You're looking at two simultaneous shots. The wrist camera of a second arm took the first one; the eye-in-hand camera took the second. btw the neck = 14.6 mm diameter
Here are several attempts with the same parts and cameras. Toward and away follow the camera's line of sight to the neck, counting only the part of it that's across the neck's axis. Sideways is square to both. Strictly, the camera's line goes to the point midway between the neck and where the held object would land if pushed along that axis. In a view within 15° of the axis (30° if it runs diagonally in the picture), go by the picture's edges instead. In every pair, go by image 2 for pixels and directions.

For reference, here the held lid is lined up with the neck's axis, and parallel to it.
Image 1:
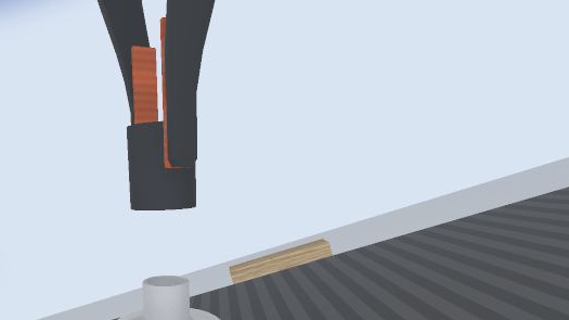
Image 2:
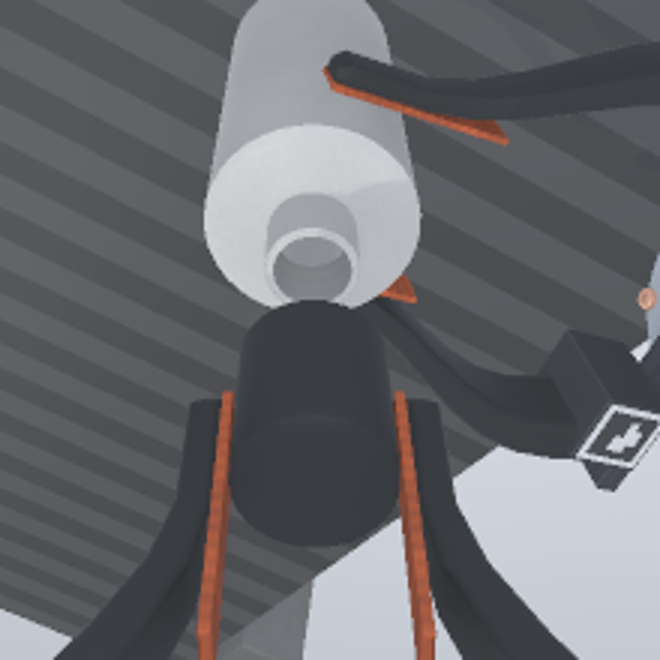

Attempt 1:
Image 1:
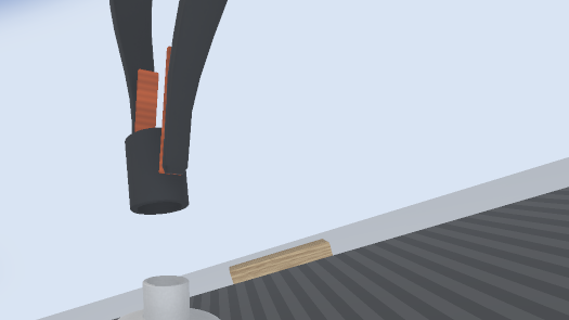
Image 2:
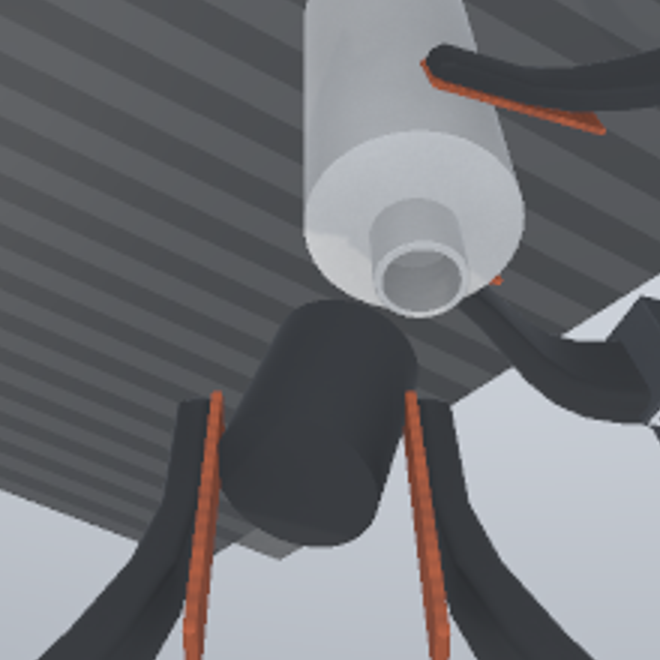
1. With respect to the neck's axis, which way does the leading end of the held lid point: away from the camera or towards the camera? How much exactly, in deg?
away, 6.1°
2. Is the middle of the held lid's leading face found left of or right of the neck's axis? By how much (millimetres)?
left, 11.6 mm
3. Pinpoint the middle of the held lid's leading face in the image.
(346, 360)
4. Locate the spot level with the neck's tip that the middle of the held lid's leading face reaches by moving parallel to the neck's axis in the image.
(341, 260)
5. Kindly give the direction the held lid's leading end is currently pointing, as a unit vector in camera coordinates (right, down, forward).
[0.32, -0.44, 0.84]

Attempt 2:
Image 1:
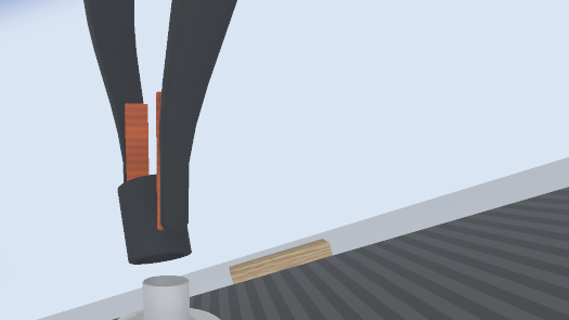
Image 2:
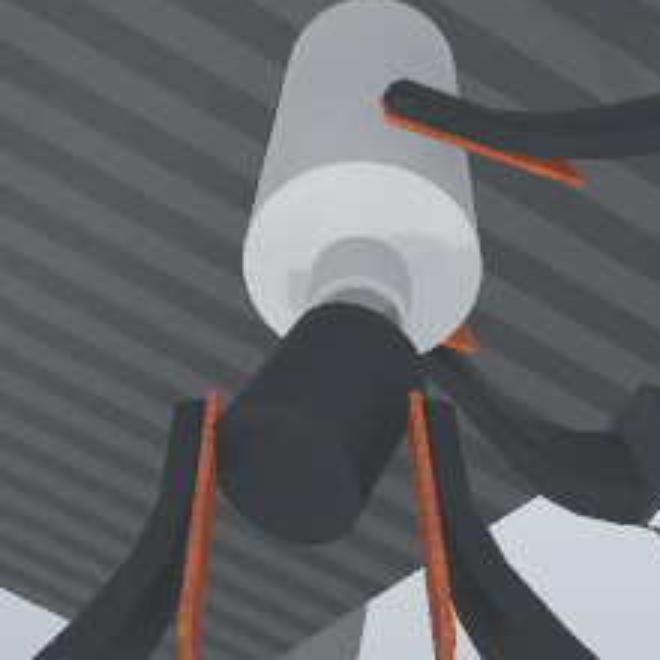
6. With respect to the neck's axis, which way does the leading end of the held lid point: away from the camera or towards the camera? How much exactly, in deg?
away, 0.2°
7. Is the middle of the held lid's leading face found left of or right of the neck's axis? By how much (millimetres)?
right, 0.1 mm
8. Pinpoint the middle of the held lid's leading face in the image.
(356, 366)
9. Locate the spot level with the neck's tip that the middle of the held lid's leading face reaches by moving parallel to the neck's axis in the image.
(358, 334)
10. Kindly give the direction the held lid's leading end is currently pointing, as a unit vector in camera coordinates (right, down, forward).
[0.44, -0.38, 0.81]

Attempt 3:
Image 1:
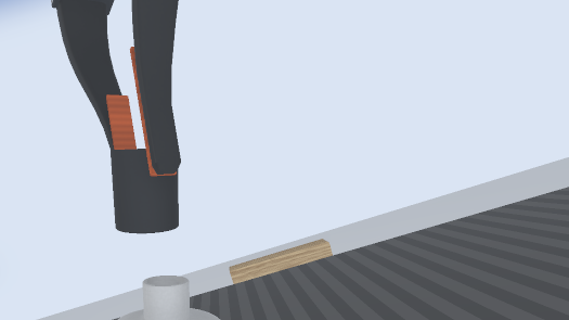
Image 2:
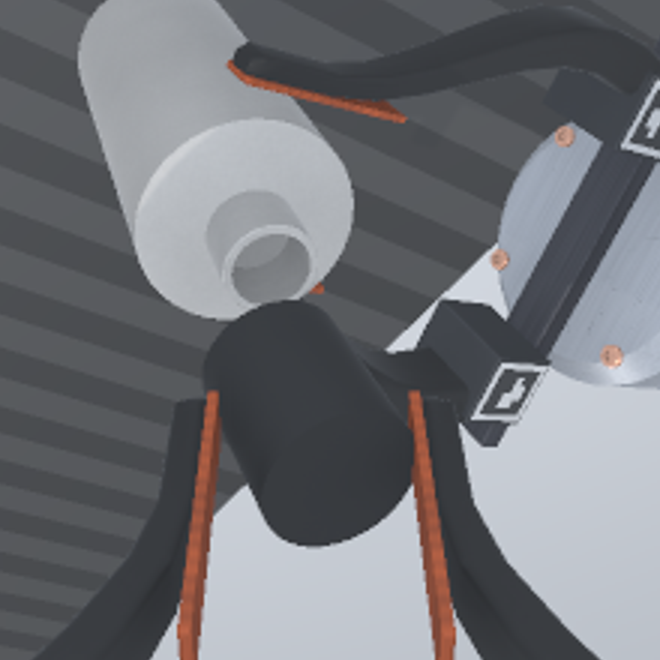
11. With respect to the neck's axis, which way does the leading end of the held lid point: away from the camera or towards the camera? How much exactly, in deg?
towards, 3.4°
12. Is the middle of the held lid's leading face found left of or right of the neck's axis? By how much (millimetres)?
left, 5.6 mm
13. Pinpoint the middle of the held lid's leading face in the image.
(272, 362)
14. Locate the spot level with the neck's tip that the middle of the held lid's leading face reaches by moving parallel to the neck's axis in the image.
(241, 296)
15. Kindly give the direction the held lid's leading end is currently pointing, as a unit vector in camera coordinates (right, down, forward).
[-0.34, -0.42, 0.84]
